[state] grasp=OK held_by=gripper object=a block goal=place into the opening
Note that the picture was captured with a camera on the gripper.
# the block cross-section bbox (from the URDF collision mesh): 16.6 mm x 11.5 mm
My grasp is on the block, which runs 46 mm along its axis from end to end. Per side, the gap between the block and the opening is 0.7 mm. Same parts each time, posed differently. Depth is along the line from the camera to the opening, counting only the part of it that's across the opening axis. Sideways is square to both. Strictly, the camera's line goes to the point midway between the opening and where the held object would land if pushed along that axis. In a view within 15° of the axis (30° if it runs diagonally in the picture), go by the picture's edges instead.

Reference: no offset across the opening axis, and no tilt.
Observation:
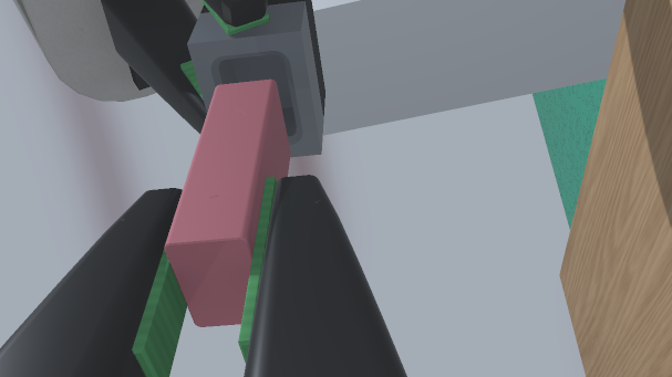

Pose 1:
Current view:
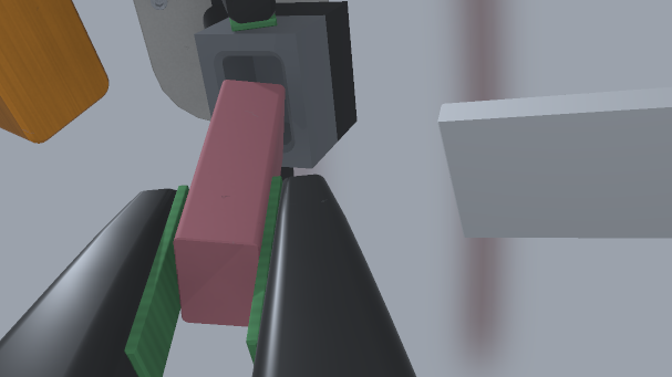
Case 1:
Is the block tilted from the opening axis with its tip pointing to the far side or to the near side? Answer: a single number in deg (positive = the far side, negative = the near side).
10

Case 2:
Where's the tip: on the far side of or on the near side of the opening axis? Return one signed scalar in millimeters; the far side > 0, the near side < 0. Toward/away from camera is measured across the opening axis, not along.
-1.6

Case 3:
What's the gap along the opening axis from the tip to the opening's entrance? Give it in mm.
6.4 mm

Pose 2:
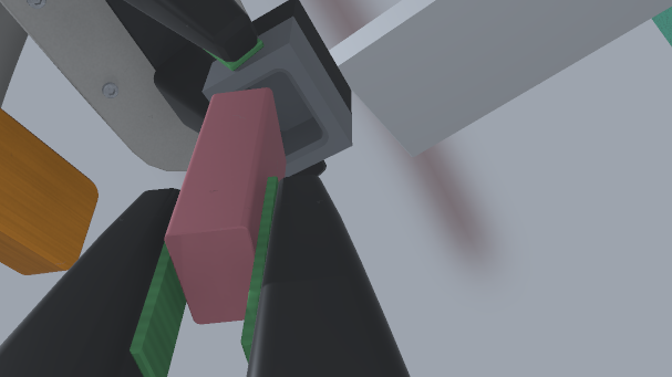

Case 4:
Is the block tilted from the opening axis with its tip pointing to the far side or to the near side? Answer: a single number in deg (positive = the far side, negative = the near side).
3

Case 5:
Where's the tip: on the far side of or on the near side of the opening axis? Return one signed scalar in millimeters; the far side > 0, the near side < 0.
-4.8

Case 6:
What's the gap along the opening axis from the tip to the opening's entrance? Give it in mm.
15.8 mm

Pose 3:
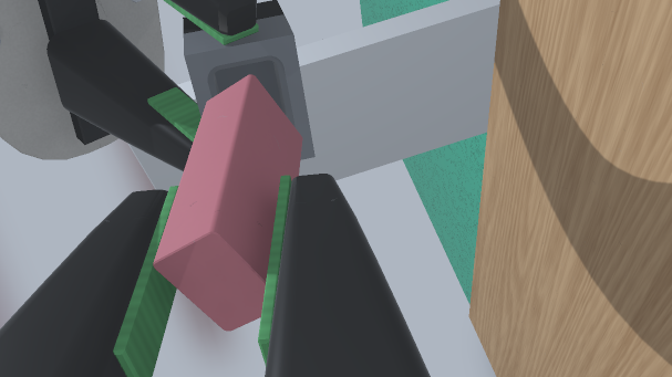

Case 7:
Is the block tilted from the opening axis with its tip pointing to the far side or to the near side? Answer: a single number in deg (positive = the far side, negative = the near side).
-5

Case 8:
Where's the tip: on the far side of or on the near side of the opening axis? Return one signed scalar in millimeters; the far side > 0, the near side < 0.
-1.9

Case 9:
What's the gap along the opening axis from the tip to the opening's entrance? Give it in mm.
10.6 mm

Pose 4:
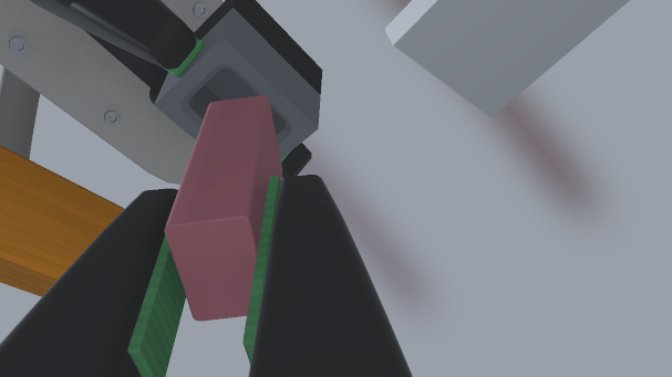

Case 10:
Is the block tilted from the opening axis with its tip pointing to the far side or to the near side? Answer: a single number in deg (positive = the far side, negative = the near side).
8

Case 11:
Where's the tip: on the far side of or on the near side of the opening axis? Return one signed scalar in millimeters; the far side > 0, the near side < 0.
-2.8

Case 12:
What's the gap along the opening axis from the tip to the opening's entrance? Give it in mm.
11.8 mm

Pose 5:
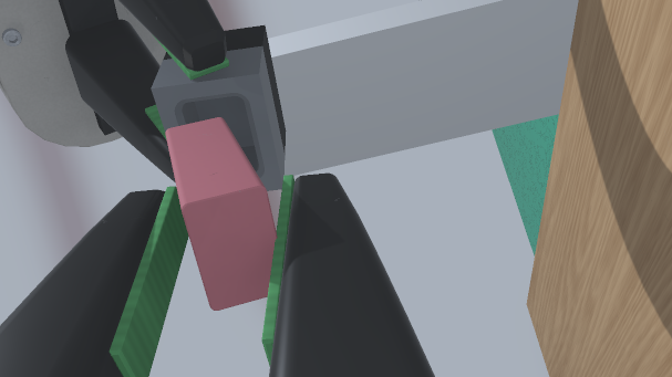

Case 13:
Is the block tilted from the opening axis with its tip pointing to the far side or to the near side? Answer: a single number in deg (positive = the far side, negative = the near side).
17

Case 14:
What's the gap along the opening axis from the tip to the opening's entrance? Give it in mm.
10.0 mm
